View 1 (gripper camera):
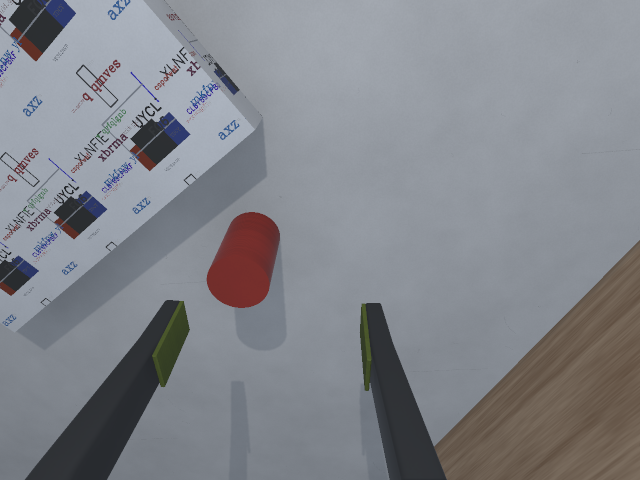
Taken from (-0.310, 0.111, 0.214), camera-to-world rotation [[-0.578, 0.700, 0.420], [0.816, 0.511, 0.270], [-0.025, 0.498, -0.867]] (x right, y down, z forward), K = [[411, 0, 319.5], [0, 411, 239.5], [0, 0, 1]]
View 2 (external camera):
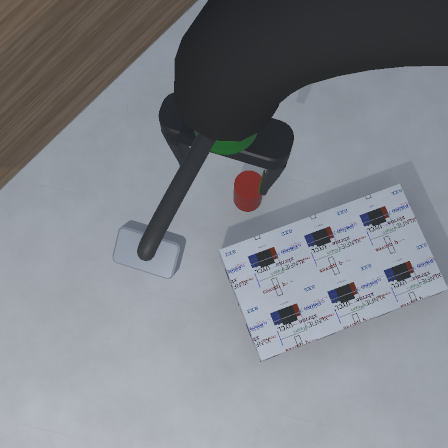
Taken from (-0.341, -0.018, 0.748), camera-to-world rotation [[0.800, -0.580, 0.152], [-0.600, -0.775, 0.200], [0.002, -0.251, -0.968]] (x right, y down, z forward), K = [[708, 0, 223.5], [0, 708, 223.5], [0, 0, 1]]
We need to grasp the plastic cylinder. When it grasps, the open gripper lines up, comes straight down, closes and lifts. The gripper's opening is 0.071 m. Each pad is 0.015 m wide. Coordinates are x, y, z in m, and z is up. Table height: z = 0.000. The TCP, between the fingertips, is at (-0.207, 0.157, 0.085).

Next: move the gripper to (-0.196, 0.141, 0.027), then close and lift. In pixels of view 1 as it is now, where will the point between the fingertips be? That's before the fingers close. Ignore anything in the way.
(251, 242)

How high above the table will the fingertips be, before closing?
0.027 m

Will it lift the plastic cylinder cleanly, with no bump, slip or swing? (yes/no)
yes

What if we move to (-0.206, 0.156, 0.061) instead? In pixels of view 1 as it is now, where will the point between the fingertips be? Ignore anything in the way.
(278, 282)

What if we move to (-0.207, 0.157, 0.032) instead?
(286, 249)
